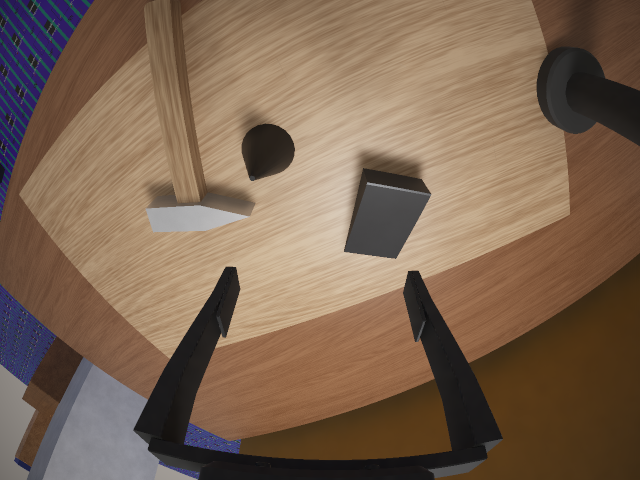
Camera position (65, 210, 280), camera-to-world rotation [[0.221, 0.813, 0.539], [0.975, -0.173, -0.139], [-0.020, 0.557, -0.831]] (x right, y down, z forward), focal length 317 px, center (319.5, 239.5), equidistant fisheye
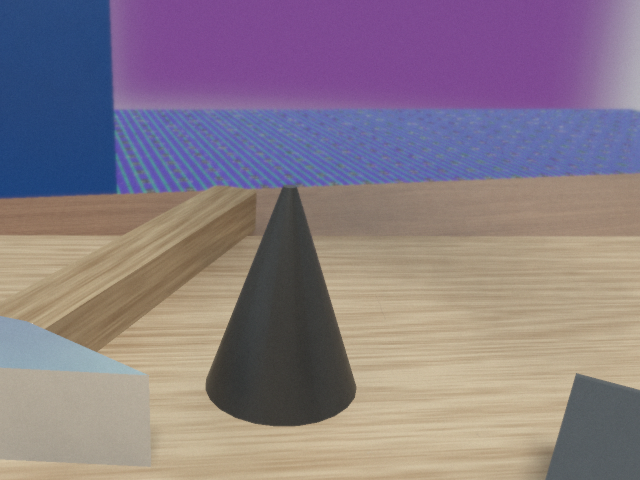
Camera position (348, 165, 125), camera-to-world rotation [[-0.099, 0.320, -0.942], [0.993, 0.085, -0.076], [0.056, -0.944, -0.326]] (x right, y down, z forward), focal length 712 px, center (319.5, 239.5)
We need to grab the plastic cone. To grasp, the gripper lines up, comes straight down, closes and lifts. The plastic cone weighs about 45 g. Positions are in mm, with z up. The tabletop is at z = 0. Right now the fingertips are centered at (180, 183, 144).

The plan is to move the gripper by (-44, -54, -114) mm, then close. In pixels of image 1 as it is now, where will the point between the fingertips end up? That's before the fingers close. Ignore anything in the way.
(250, 161)

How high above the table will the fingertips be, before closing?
30 mm

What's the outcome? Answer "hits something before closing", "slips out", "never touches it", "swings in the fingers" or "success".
success

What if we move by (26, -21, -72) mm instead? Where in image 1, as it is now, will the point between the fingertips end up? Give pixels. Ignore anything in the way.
(305, 250)

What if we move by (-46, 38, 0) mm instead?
(378, 197)
